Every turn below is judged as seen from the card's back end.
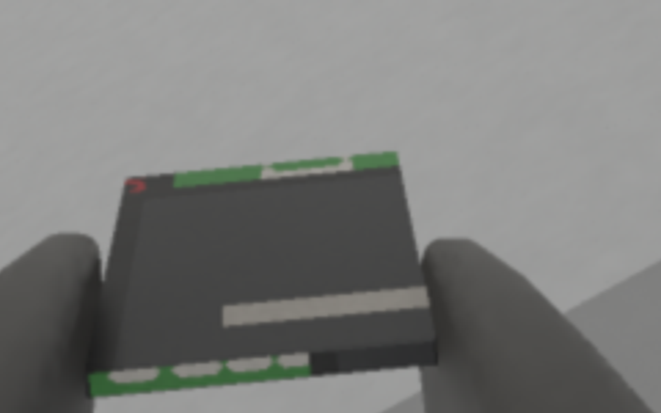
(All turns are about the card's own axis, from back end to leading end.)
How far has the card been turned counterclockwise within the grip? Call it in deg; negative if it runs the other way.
7
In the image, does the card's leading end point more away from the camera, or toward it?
away
